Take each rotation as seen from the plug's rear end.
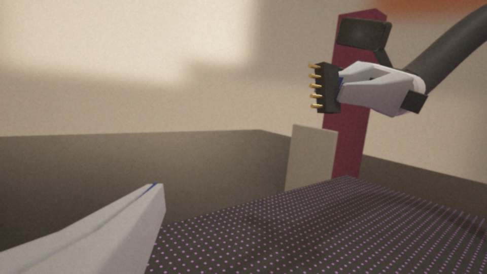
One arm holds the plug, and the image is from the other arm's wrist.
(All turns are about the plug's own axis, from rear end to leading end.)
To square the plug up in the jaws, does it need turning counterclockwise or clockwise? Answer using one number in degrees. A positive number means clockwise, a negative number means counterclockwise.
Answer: -29.5
